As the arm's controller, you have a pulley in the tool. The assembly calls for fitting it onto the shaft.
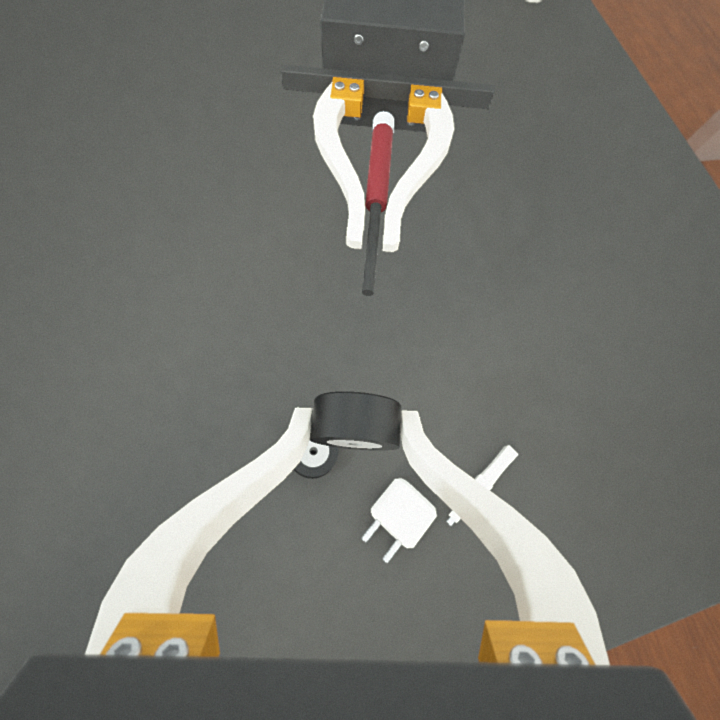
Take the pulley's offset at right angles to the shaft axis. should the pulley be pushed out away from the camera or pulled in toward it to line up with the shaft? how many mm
pushed out away from the camera, 2.9 mm
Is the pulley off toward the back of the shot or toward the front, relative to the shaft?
Toward the front
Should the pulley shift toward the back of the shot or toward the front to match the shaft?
Toward the back
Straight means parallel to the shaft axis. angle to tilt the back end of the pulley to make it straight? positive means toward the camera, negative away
+3°
